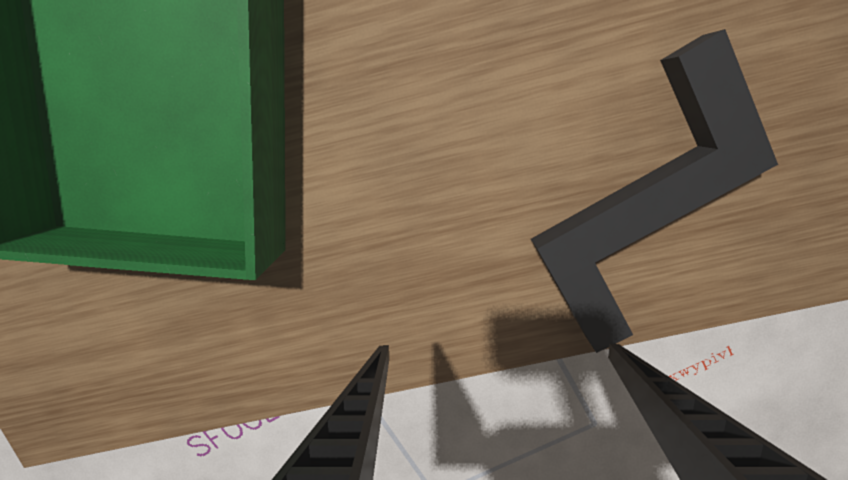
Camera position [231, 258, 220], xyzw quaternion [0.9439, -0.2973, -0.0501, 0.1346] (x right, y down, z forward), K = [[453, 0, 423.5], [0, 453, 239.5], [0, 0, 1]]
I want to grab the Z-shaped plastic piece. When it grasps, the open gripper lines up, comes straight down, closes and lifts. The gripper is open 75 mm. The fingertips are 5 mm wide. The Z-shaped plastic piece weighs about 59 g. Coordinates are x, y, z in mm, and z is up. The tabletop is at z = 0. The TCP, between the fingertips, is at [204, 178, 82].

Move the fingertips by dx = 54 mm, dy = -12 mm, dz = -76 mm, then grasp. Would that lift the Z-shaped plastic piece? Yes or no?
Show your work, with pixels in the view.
Open fingertips: [504, 233] and [659, 231]
Their height above the table: 6 mm
Way in: clear.
The fingers overlap it by 10 mm from their tips.
Width at the pads: 44 mm
Once gripped, the pads press on it about 20° from head-on.
Weight: about 59 g
Center of mass: [646, 204], 28 mm horizontally from the middle of where it's gripped
The pads can hold that.
Answer: Yes

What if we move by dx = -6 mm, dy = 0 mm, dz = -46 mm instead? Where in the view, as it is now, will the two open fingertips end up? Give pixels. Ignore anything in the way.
[388, 303] and [557, 302]

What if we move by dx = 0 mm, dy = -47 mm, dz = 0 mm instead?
[465, 445] and [671, 445]

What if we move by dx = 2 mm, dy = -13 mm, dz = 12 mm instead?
[413, 396] and [646, 395]

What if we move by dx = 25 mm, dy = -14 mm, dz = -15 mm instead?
[468, 324] and [670, 323]

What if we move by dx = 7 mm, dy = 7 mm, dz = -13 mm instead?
[397, 308] and [604, 307]

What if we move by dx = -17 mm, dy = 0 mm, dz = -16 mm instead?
[356, 353] and [553, 352]

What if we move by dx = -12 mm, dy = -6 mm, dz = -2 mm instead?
[374, 378] and [586, 377]
